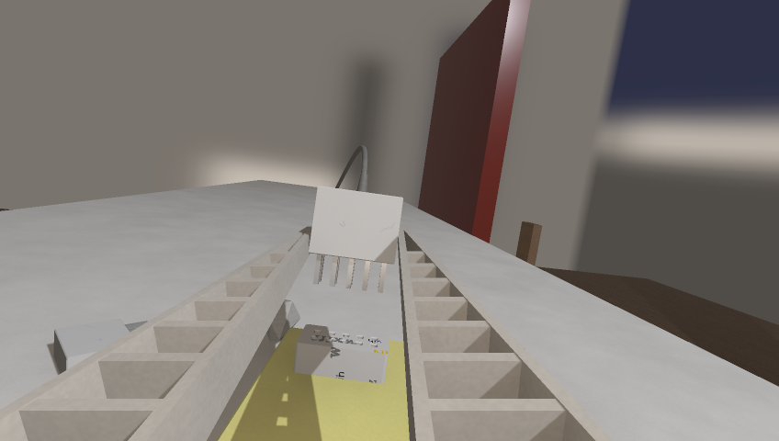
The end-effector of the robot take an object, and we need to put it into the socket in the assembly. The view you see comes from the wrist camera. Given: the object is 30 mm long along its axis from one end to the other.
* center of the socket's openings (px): (345, 338)
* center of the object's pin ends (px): (348, 286)
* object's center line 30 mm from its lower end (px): (361, 193)
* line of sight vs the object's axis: 80.0°
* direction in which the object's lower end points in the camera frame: [-0.13, 0.99, -0.01]
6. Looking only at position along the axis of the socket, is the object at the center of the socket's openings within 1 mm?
no
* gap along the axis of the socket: 21 mm
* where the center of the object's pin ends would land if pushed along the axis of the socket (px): (340, 349)
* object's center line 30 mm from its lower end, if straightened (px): (360, 193)
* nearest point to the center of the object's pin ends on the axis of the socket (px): (352, 279)
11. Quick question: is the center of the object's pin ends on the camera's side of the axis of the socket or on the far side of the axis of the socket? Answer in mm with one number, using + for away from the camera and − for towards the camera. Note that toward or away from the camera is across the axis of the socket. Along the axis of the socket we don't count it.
-8
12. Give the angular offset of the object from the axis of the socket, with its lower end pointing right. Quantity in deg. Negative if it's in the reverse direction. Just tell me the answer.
-0.5
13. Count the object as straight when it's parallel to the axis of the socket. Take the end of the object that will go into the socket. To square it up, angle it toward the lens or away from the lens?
Away from the lens
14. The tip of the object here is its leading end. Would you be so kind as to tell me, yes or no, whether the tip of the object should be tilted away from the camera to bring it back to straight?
Yes
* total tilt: 7.5°
